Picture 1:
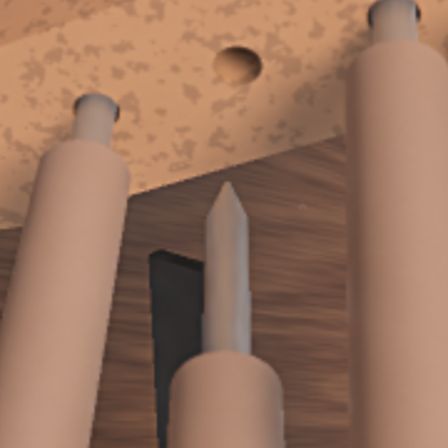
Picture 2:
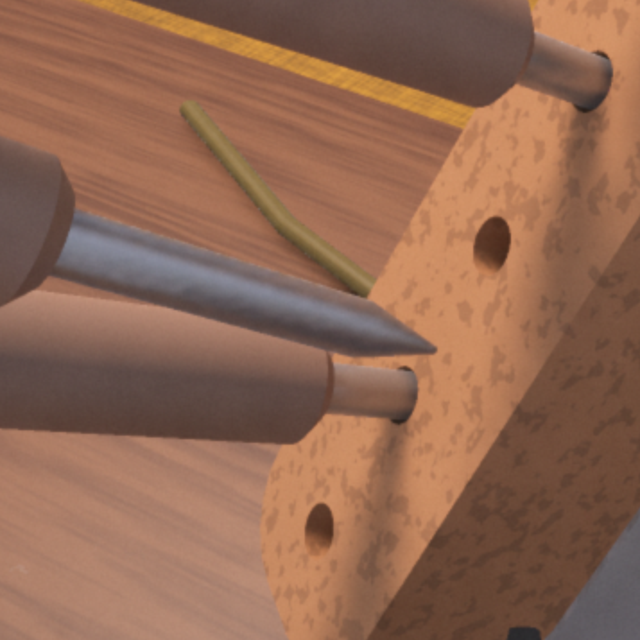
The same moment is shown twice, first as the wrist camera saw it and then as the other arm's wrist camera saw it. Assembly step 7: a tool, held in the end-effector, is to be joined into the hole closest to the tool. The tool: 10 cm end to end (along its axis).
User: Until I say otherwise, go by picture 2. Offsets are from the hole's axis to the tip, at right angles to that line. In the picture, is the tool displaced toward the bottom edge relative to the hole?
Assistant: Yes
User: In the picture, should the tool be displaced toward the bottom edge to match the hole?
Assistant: No
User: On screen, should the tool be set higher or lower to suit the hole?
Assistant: higher
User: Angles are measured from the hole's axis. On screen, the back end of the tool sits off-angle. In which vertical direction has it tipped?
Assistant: Up
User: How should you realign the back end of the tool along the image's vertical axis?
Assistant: Tilt it down
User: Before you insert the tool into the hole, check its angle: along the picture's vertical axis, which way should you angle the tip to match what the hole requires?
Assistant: Up
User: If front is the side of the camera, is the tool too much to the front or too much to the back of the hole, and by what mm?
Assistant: Too much to the front, 6.8 mm.
